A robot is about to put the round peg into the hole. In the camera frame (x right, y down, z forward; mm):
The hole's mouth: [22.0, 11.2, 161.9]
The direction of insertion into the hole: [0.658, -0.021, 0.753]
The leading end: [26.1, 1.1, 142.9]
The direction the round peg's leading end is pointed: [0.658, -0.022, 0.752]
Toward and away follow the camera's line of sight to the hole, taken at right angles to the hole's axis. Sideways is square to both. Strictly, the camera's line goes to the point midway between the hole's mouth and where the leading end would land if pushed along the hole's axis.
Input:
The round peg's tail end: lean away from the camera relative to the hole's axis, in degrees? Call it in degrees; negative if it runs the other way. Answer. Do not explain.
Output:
0
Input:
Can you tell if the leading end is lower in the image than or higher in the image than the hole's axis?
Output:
Higher
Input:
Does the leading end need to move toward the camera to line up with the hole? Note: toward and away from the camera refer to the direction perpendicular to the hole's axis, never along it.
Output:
No
